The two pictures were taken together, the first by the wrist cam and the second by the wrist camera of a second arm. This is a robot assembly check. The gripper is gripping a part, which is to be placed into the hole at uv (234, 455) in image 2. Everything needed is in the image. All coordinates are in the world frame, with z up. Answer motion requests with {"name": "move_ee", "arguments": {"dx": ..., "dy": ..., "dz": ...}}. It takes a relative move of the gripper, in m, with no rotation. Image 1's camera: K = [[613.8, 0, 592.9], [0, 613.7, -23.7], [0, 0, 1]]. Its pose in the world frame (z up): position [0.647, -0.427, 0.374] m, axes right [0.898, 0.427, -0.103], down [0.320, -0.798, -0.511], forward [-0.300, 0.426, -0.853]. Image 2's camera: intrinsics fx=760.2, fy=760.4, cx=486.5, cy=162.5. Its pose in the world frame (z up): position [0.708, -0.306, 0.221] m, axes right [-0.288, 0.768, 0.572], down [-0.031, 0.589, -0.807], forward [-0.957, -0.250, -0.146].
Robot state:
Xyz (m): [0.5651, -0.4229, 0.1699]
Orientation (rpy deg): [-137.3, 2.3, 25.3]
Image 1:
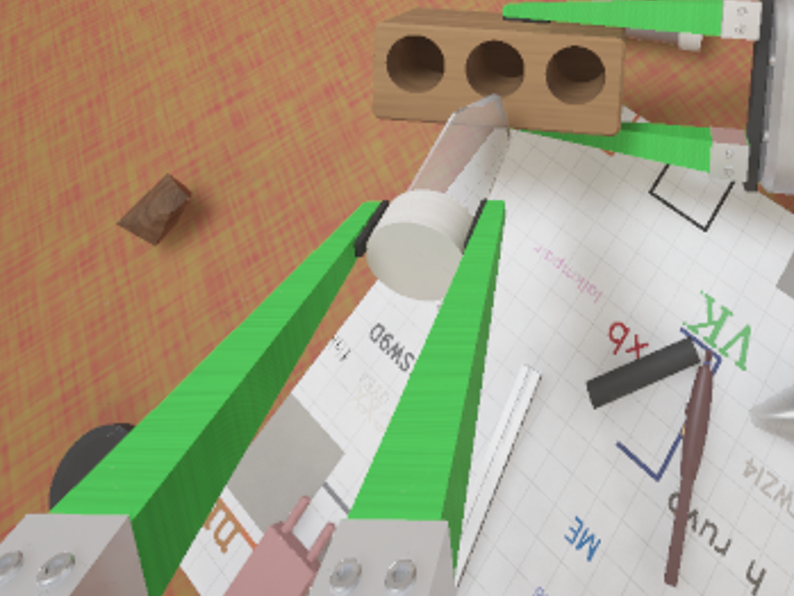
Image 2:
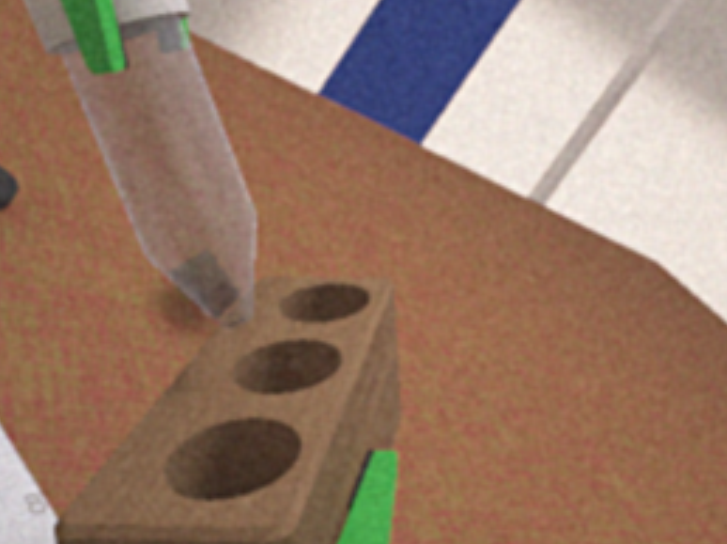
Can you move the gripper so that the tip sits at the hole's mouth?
{"name": "move_ee", "arguments": {"dx": 0.0244, "dy": 0.0261, "dz": -0.0075}}
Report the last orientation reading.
[-137.3, 2.3, 25.3]
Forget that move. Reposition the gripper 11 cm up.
{"name": "move_ee", "arguments": {"dx": 0.0000, "dy": 0.0000, "dz": 0.1100}}
